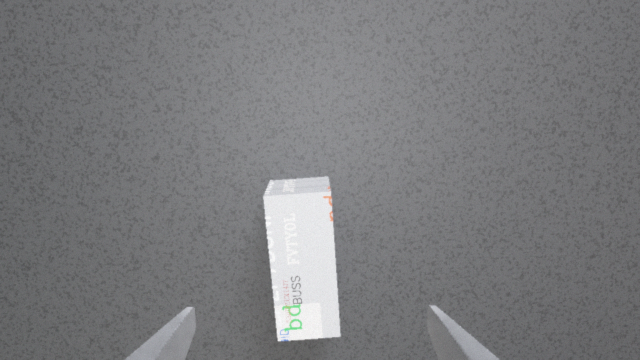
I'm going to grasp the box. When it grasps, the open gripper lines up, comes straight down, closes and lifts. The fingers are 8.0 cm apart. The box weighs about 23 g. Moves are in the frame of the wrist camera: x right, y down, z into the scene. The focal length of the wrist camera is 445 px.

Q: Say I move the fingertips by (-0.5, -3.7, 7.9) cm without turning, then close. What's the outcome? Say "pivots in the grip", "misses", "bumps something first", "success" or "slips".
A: success
